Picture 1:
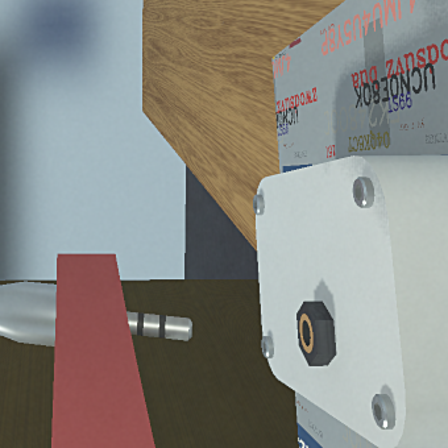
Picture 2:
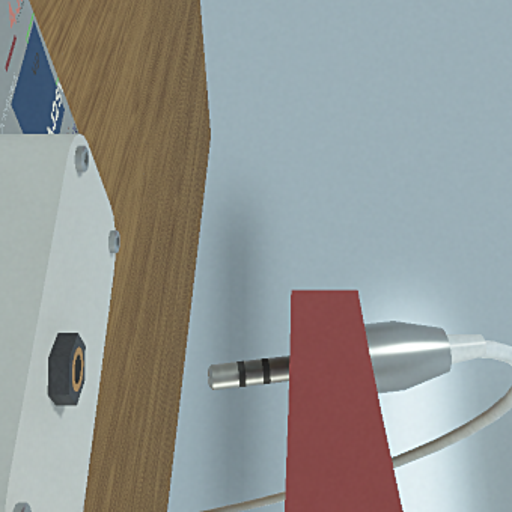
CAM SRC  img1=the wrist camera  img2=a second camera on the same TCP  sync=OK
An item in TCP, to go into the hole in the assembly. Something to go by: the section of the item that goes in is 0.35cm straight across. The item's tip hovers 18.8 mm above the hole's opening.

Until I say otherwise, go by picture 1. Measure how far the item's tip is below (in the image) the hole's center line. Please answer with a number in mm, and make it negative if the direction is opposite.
-0.6

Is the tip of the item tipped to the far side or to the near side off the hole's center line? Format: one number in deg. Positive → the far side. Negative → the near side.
-8

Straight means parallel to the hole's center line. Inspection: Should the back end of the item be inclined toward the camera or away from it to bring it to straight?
The back end should be inclined 8° toward the camera.

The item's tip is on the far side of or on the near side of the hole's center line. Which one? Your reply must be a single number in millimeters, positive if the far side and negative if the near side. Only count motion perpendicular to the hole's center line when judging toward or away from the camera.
-1.2

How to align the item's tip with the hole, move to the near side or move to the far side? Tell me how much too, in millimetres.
1.2 mm to the far side

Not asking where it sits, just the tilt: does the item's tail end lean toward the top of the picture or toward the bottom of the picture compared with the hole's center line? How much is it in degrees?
6° up

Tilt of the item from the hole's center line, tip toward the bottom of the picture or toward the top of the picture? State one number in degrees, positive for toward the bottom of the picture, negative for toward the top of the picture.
6
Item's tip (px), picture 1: (191, 329)
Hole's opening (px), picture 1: (306, 333)
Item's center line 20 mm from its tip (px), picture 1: (69, 316)
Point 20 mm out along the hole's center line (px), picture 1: (183, 333)
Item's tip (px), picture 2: (208, 377)
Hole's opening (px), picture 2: (77, 369)
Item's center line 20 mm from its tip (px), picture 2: (345, 361)
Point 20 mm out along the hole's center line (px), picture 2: (216, 368)
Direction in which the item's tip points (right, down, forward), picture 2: [-0.99, 0.07, -0.14]
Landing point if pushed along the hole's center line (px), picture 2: (77, 378)
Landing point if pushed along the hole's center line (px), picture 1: (308, 329)
